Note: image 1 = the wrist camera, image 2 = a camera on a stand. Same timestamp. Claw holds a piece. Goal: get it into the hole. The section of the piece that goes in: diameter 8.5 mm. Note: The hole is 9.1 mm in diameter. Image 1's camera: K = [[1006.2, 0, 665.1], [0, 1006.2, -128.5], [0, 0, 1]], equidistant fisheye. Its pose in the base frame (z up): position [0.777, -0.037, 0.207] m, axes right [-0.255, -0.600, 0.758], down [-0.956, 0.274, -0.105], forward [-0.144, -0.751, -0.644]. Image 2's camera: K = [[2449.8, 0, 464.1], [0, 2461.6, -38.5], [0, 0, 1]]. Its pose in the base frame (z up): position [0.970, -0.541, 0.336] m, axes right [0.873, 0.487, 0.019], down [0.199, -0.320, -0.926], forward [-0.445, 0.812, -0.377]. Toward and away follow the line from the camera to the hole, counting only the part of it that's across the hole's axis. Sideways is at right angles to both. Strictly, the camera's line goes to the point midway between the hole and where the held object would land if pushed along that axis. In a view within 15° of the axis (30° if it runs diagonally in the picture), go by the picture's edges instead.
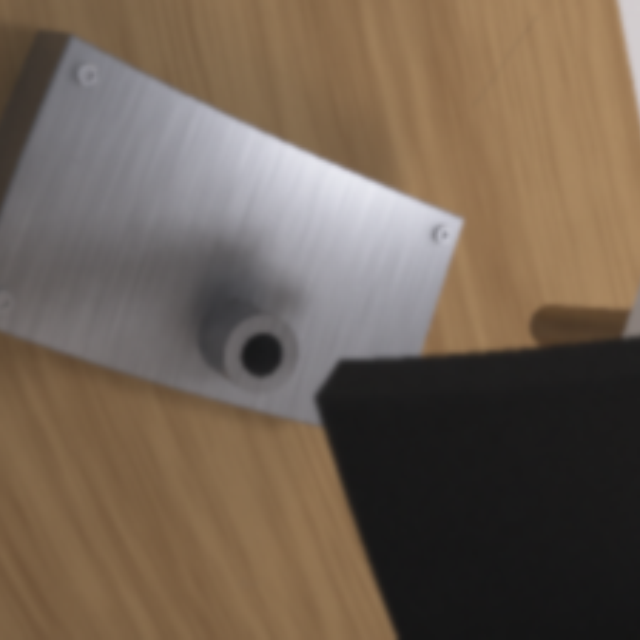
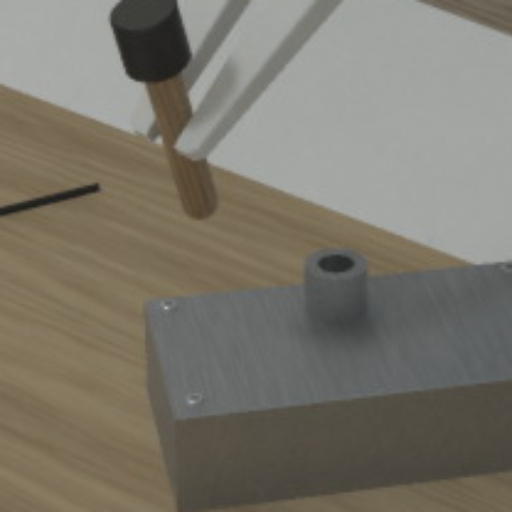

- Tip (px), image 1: (532, 324)
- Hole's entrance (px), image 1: (262, 355)
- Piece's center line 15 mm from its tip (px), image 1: (603, 330)
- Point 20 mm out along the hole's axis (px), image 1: (315, 386)
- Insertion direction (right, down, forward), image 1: [-0.76, 0.11, 0.64]
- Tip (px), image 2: (203, 214)
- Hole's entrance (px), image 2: (335, 263)
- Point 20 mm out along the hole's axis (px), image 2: (335, 191)
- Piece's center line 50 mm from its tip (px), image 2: (153, 44)
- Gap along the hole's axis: 29.3 mm
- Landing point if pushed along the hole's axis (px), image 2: (206, 325)
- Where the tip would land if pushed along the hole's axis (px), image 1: (438, 294)
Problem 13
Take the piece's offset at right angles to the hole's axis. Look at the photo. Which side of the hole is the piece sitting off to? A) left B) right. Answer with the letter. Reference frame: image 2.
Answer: A
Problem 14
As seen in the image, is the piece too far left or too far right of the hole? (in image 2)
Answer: Too far left
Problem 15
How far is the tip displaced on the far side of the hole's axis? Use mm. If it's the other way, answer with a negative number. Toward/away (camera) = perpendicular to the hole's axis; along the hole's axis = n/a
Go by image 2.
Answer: -28.3
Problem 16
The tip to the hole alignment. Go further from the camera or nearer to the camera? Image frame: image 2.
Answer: Further
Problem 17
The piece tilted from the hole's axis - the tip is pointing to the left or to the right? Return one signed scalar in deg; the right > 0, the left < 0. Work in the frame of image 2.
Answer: 11
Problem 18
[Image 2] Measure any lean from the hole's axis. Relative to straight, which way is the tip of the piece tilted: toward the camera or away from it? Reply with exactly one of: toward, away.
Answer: away
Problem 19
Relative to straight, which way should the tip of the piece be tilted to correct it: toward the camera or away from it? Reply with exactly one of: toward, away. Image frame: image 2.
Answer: toward
